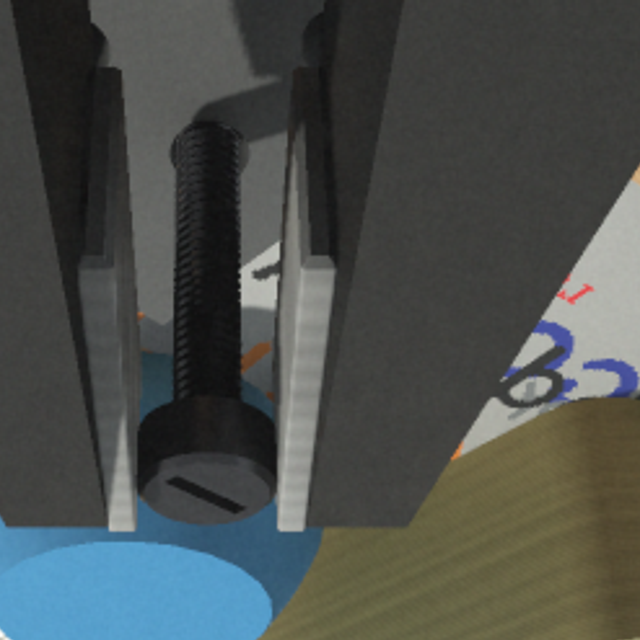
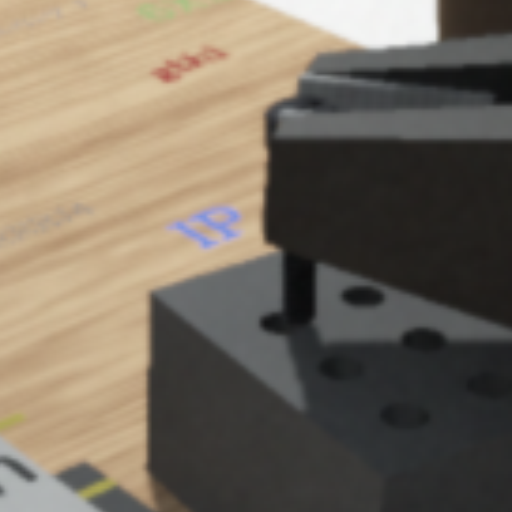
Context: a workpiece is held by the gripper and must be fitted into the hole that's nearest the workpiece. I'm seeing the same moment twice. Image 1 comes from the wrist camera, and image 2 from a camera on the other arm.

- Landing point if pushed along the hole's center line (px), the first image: [207, 130]
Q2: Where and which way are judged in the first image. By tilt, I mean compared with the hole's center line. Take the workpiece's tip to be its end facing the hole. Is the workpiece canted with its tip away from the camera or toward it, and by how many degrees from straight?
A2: Tip toward the camera, 3°
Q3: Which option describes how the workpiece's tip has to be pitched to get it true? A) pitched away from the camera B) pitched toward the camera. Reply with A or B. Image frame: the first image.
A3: A
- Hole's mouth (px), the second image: [281, 323]
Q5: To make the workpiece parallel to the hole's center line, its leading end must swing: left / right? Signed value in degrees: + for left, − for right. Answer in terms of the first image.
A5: 0
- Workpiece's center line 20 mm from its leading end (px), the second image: [300, 186]
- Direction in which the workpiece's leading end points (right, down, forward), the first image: [0.00, -0.92, 0.39]
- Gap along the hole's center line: 1 mm
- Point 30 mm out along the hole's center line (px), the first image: [210, 474]
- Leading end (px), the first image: [207, 141]
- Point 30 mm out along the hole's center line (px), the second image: [295, 123]
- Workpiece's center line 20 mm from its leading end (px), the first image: [207, 360]
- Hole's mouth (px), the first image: [209, 154]
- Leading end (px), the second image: [298, 317]
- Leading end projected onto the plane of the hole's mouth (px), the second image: [298, 325]
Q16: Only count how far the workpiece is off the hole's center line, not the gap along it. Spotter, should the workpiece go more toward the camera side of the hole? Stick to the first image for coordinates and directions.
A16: No
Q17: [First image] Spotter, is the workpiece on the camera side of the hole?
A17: Yes
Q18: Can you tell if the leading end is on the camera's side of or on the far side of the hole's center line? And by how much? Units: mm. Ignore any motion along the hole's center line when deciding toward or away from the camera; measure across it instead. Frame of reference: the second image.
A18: 0 mm
